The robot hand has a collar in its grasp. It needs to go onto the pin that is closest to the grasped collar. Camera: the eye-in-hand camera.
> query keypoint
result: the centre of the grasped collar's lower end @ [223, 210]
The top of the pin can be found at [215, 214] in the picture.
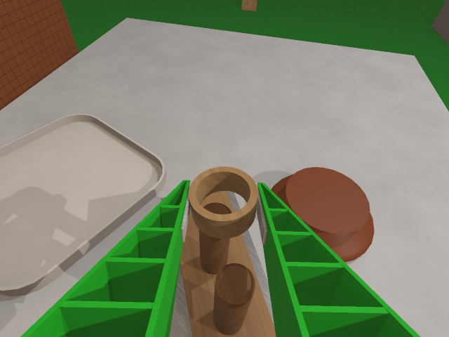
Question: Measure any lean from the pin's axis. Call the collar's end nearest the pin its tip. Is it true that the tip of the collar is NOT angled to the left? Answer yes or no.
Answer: yes

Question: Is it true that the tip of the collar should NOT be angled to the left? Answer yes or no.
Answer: no

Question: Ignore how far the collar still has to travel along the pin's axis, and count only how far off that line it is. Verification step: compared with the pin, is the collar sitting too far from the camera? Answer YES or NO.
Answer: NO

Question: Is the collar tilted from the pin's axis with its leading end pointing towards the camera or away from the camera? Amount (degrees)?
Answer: 0.0°

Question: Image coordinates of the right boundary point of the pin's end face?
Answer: [228, 214]

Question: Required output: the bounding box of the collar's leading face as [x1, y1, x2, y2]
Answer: [192, 186, 255, 238]

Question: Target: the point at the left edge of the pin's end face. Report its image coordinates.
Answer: [202, 213]

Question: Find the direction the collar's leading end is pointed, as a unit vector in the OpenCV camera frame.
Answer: [0.02, 0.69, 0.73]

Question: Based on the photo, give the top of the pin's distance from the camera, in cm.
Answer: 13.0 cm

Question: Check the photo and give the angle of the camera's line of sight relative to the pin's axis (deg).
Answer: 33.7°

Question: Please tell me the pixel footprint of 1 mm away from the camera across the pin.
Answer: 1.8

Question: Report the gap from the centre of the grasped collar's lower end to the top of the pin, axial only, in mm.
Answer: 5 mm

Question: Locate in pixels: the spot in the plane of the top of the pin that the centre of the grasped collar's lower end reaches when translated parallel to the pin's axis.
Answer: [223, 216]
